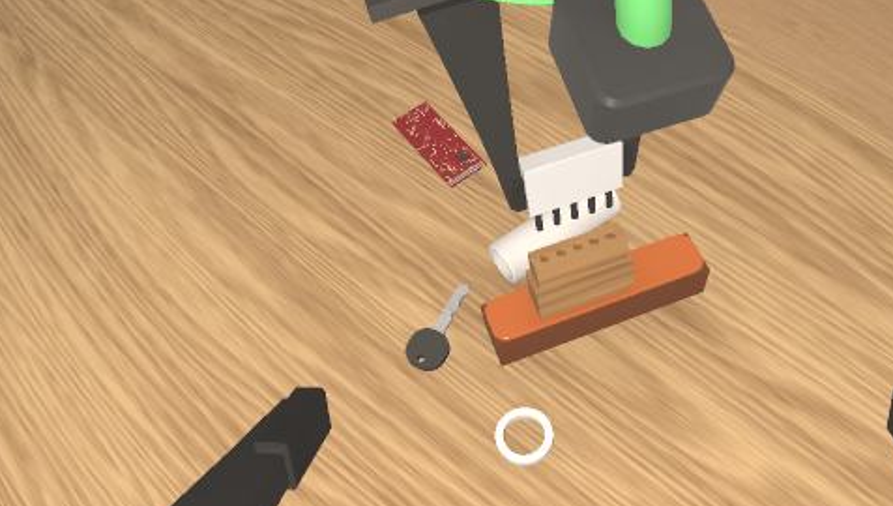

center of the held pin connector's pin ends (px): (574, 216)
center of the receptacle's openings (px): (577, 246)
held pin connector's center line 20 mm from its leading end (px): (572, 184)
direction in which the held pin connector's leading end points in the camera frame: [0.03, 0.54, 0.84]
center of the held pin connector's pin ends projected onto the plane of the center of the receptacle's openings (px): (577, 246)
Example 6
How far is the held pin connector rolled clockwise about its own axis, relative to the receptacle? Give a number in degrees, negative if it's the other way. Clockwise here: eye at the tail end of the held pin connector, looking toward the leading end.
0
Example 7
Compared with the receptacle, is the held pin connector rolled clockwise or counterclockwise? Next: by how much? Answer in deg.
0°
